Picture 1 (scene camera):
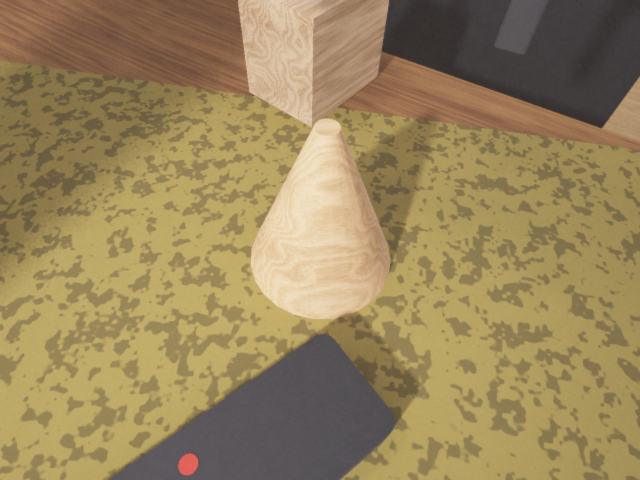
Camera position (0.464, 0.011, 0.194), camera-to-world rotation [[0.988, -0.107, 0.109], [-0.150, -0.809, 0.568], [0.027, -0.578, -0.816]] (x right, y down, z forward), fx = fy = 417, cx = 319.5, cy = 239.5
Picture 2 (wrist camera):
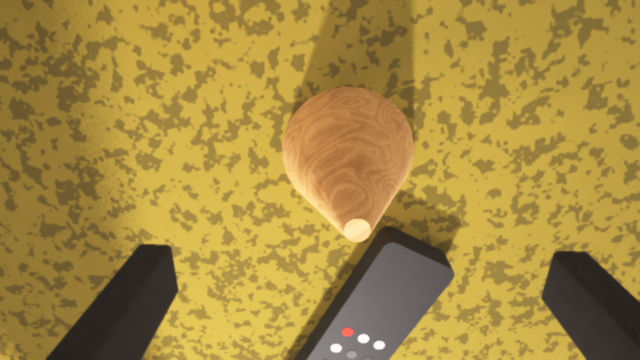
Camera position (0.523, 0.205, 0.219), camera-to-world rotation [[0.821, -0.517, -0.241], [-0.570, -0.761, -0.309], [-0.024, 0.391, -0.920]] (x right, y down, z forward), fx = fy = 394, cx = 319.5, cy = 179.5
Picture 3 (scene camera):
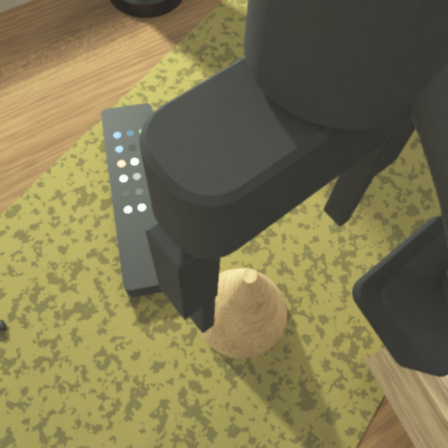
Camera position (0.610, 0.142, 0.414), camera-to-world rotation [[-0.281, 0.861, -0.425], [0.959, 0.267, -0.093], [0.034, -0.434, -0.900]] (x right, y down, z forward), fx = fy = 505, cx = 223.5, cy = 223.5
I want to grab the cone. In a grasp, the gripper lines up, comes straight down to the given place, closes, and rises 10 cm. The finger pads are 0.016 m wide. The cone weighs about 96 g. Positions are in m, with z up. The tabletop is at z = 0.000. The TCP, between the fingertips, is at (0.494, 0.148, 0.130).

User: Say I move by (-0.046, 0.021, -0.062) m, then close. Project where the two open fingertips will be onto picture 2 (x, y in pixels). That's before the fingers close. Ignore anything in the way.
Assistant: (117, 197) and (347, 200)

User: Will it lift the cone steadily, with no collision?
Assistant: No

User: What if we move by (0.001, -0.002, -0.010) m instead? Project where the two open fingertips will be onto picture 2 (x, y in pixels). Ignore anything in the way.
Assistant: (195, 248) and (531, 254)

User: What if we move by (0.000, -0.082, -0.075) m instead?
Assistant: (338, 290) and (533, 293)

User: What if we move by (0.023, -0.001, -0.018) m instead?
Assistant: (256, 197) and (587, 201)

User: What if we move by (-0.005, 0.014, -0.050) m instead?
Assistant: (190, 169) and (450, 172)

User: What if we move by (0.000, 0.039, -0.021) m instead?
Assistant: (111, 129) and (452, 133)

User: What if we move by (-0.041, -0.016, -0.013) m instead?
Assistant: (134, 331) and (425, 337)
